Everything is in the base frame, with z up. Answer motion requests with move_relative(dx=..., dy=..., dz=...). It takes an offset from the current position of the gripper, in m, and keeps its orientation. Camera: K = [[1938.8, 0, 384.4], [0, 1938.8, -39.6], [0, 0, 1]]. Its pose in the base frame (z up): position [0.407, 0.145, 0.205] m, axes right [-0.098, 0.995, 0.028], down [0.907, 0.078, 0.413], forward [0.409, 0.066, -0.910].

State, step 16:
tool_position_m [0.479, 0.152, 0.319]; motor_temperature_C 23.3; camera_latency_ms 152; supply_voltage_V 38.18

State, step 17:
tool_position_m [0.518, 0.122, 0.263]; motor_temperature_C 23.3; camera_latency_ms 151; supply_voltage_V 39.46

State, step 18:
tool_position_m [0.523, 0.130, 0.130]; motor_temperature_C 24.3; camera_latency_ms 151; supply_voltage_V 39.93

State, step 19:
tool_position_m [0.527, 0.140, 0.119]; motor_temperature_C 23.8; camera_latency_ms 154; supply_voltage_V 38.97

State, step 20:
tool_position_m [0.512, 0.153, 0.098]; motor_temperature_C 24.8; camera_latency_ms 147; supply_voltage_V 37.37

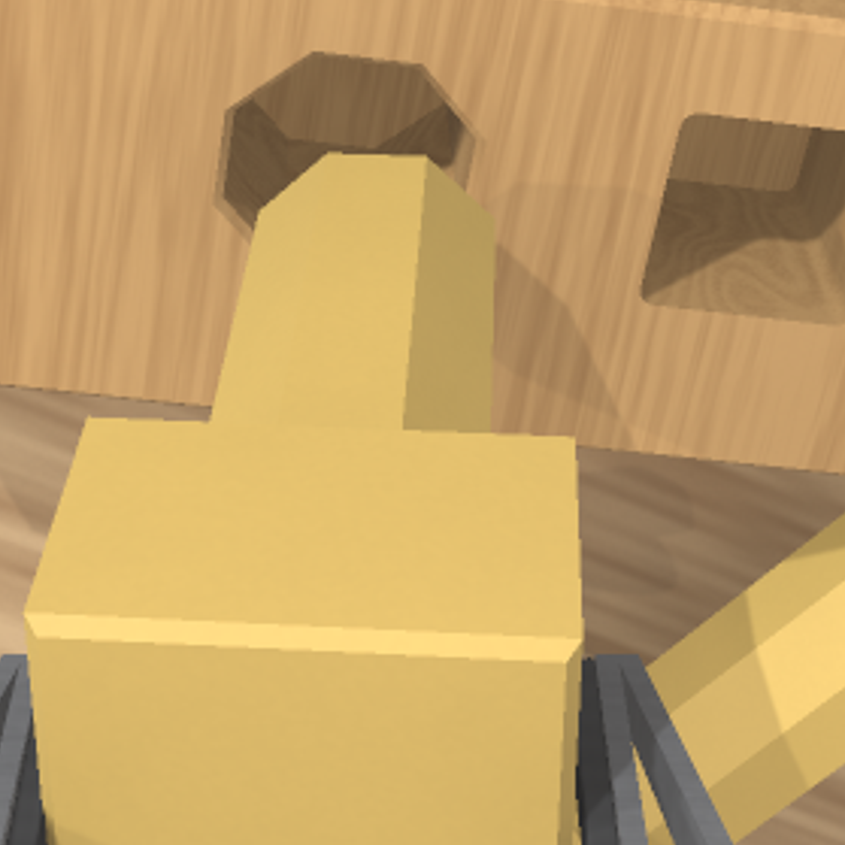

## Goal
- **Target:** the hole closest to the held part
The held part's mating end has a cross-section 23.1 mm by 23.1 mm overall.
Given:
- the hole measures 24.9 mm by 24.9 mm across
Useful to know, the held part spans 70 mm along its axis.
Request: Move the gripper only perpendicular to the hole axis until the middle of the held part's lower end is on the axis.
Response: move_relative(dx=-0.003, dy=-0.003, dz=0.000)
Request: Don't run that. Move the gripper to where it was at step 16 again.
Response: move_relative(dx=-0.033, dy=-0.001, dz=0.221)
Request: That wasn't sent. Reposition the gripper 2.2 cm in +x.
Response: move_relative(dx=0.022, dy=0.000, dz=0.000)
